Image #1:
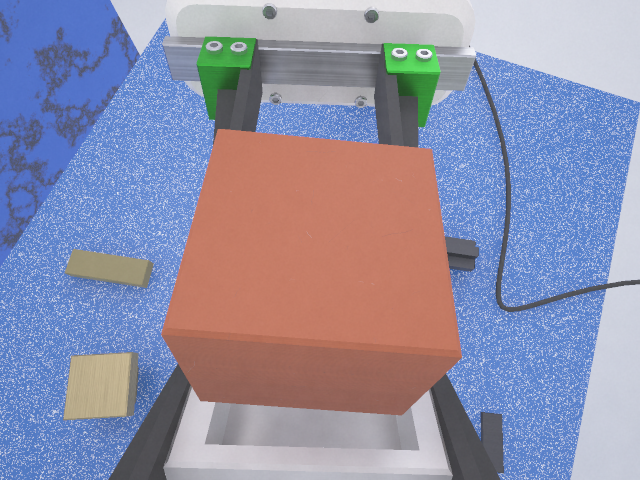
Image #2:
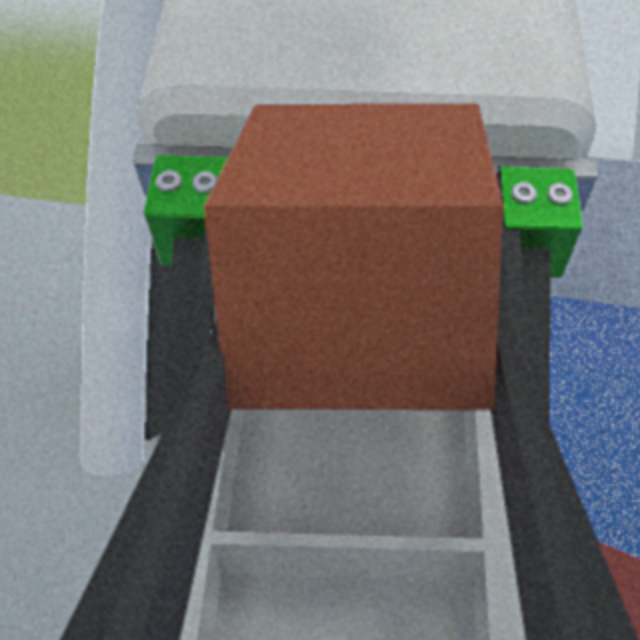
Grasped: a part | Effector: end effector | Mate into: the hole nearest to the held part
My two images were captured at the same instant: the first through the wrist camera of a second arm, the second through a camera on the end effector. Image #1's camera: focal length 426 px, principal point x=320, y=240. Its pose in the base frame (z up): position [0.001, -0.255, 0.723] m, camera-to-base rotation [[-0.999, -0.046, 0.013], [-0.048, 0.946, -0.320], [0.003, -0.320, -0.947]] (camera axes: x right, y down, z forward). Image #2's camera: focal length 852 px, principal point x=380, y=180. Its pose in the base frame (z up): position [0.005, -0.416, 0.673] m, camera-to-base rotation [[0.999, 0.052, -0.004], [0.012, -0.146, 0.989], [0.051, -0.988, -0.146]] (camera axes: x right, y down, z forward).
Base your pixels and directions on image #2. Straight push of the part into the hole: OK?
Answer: No. Tilt the part's back end 3° right and 24° to the near side, pivoting on its leading end. Shift the part 4 mm to the near side. Then slide it straight in.
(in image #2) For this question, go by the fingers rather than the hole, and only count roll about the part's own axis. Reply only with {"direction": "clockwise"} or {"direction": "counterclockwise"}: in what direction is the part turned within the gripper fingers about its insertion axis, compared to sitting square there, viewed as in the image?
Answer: {"direction": "clockwise"}
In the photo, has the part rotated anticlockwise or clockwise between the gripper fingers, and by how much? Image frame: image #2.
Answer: It has rotated 2° clockwise between the fingers.
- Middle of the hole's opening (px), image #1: x=314, y=364
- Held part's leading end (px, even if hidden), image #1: x=308, y=316
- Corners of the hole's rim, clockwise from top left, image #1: x=240, y=304, x=391, y=309, x=419, y=450, x=204, y=444
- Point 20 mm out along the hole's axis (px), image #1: x=316, y=306
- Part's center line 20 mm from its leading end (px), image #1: x=314, y=274
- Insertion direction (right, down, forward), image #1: [-0.03, 0.85, 0.52]
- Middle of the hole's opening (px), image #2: x=353, y=409
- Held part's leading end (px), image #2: x=365, y=336
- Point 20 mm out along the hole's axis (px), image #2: x=354, y=356
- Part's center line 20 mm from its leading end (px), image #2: x=362, y=237
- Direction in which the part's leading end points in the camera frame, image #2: [0.02, 0.91, 0.41]
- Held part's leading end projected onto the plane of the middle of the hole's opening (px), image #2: x=363, y=390
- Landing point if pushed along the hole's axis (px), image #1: x=306, y=376
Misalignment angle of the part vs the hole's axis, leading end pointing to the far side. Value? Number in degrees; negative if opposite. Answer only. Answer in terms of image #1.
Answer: +24
